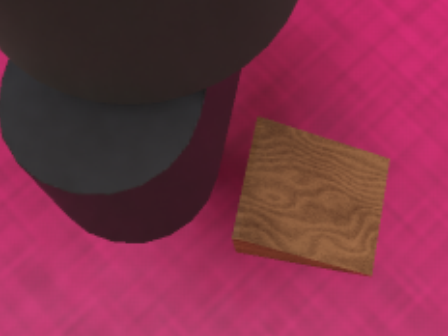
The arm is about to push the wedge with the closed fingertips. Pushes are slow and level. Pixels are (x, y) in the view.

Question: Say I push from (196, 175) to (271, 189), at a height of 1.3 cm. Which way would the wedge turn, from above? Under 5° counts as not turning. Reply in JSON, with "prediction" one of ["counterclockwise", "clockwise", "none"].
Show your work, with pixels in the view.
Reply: In the view, it goes mostly right.
The center of mass is at (296, 196).
The push's line passes through the center of mass.
Pushing right, through the center of mass, slides it with almost no turn.
Answer: {"prediction": "none"}
